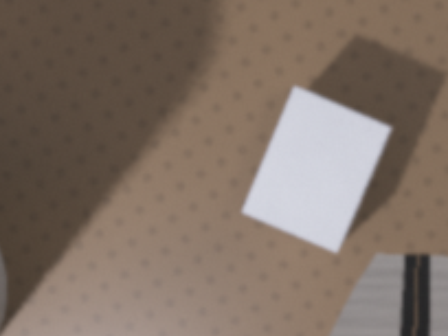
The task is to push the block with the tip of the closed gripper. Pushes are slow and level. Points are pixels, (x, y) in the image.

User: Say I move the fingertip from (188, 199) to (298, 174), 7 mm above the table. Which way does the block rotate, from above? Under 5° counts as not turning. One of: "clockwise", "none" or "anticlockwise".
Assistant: anticlockwise
